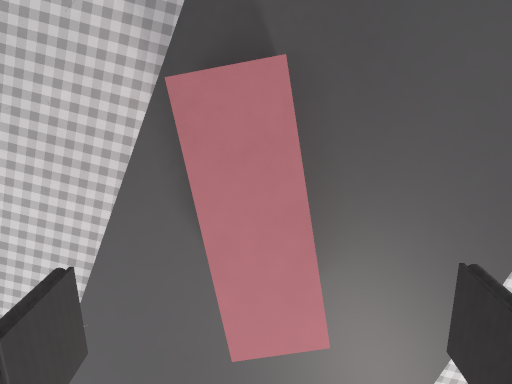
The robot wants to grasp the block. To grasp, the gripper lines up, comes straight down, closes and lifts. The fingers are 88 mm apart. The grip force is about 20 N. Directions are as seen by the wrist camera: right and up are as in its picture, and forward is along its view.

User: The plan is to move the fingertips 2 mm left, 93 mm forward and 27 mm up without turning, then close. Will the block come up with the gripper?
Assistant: Yes.

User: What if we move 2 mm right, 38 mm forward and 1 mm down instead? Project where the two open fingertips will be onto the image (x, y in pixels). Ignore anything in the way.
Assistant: (137, 279) and (398, 276)

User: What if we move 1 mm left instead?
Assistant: (78, 311) and (448, 308)

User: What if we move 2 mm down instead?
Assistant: (81, 320) and (452, 317)

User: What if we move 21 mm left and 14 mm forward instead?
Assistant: (27, 297) and (348, 294)
